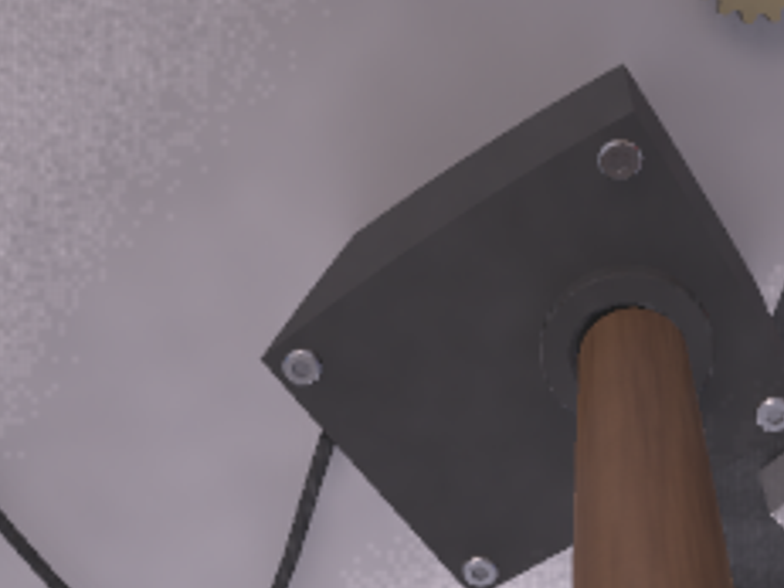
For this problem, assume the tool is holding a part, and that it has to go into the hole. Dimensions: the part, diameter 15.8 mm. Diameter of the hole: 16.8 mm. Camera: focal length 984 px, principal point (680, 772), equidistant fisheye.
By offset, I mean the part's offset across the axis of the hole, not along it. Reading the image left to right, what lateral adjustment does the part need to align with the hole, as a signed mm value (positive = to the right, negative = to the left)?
-0.9 mm
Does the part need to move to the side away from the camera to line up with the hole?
Yes
